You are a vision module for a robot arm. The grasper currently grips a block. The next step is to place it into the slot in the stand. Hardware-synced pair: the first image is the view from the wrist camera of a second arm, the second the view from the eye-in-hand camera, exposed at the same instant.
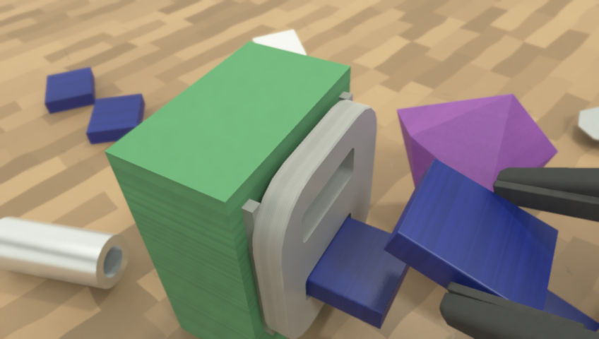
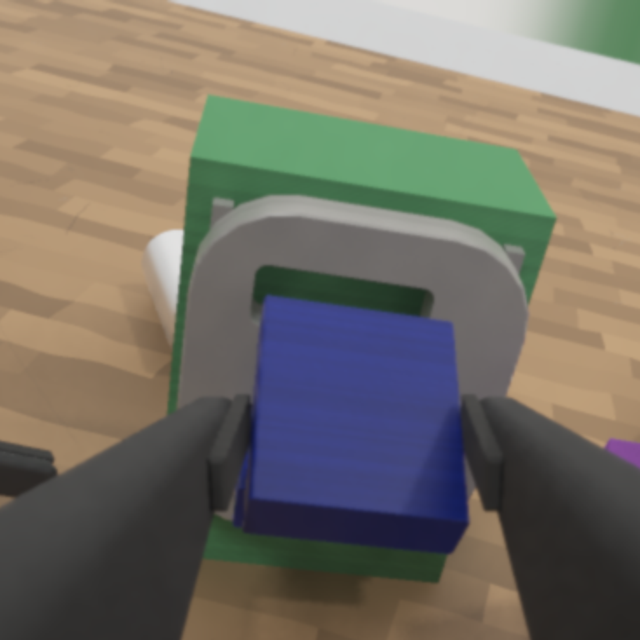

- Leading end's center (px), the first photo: (410, 201)
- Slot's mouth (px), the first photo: (330, 193)
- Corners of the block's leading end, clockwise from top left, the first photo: (435, 156), (397, 232), (382, 250), (420, 176)
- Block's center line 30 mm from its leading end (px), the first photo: (537, 278)
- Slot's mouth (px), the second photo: (342, 307)
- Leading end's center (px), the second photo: (355, 328)
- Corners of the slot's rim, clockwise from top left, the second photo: (256, 262), (437, 290), (421, 348), (248, 324)
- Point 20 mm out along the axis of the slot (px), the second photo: (347, 375)
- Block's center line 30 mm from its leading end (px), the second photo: (355, 526)
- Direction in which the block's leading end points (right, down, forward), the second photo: [0.00, -0.80, 0.60]
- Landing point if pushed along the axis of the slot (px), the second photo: (348, 265)
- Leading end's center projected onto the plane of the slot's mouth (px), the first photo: (329, 172)

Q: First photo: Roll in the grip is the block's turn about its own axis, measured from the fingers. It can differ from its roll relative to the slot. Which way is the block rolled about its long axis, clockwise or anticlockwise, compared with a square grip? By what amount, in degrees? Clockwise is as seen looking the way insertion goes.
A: Clockwise, 11 degrees

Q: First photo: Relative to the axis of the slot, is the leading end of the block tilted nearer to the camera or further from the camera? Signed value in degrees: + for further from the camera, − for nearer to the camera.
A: -15

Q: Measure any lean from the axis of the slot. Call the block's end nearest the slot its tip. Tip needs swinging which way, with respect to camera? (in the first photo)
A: Away from the camera.

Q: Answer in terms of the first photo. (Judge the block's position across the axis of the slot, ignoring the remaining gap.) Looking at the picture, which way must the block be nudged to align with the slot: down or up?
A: Down

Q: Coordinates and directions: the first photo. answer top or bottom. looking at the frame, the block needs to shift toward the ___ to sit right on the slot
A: bottom

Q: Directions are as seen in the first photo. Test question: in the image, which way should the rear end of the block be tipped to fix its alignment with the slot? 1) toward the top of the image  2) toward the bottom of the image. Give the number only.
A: 1

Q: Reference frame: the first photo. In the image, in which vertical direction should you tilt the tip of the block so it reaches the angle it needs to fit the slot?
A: Down

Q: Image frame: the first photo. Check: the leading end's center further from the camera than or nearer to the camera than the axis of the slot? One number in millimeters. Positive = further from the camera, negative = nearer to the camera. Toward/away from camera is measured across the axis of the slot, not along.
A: -5.3
